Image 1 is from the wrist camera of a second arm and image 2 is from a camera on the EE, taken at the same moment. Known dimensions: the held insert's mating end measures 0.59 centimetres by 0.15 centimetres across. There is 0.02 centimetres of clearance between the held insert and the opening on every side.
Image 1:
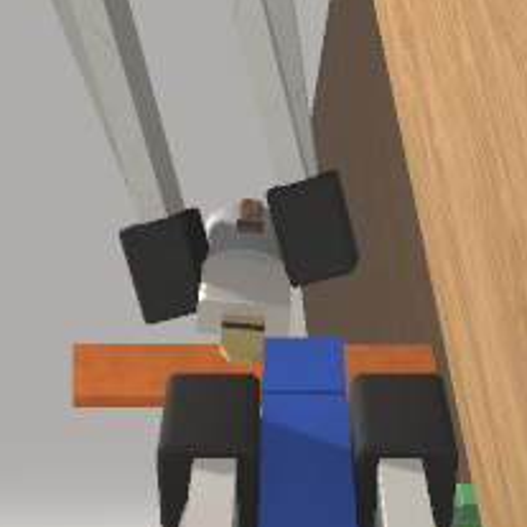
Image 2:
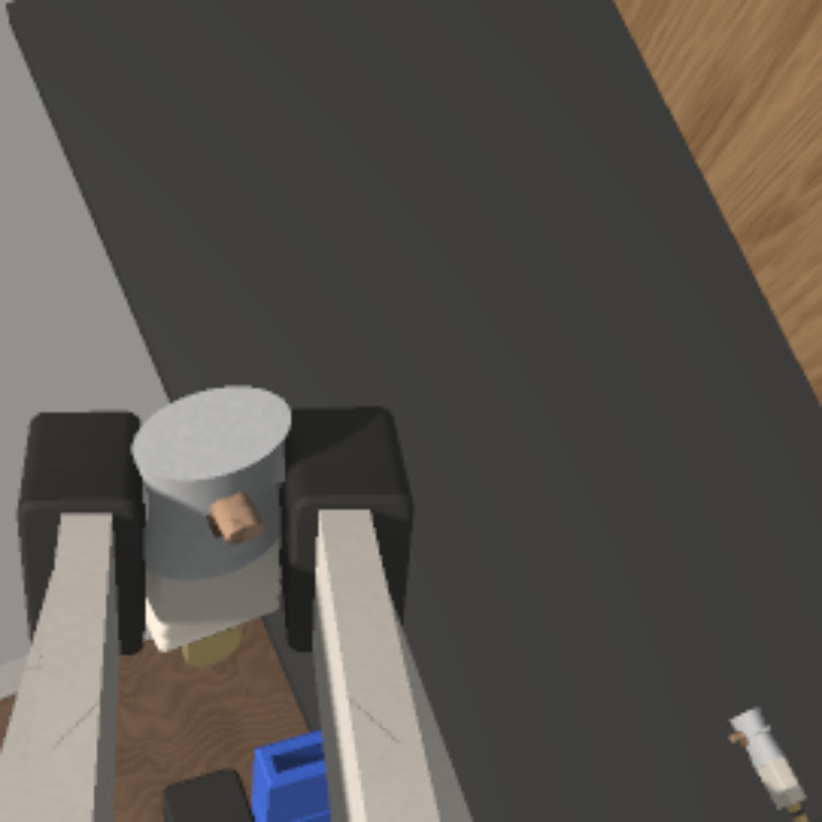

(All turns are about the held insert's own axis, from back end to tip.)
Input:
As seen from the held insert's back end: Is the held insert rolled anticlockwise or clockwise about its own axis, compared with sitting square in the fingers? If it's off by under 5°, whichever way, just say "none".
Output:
anticlockwise

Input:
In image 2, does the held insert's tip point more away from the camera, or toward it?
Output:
away

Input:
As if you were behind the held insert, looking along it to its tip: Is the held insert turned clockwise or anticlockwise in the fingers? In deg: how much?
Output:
anticlockwise, 22°

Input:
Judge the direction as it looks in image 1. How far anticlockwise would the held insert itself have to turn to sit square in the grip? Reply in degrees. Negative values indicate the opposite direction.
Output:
22
